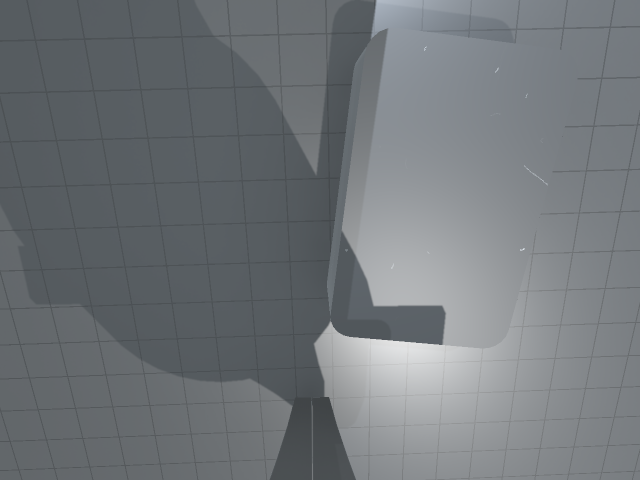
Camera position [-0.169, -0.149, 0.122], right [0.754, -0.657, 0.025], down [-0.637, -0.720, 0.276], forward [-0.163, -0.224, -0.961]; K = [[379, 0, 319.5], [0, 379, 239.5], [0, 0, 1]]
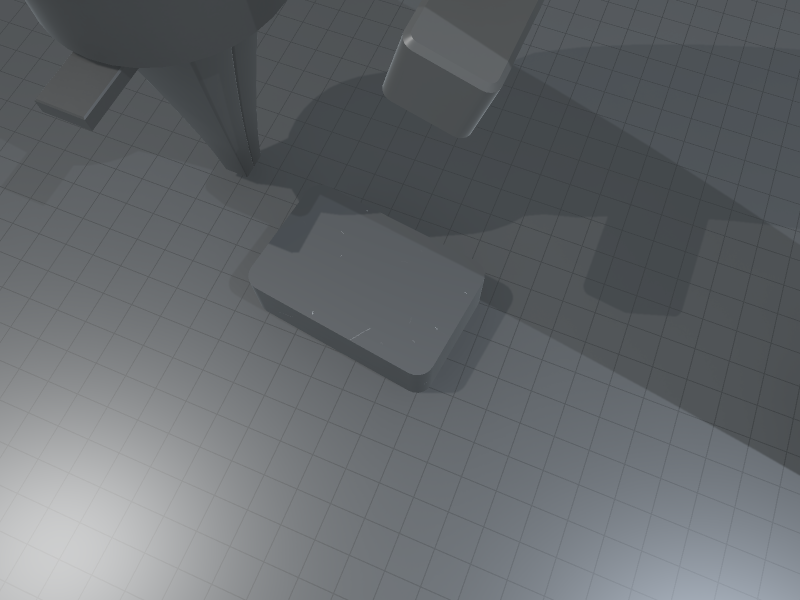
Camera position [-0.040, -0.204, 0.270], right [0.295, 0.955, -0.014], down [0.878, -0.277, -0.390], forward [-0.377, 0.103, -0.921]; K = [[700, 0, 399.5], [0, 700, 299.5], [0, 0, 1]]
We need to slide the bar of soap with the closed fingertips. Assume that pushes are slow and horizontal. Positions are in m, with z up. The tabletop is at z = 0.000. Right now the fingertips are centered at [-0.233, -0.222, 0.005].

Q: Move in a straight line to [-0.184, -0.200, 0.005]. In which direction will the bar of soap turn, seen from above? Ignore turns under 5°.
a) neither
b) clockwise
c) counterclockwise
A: a

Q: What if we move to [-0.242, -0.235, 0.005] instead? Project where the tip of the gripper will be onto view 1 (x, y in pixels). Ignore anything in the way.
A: [316, 441]

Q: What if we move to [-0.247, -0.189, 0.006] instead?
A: [220, 374]
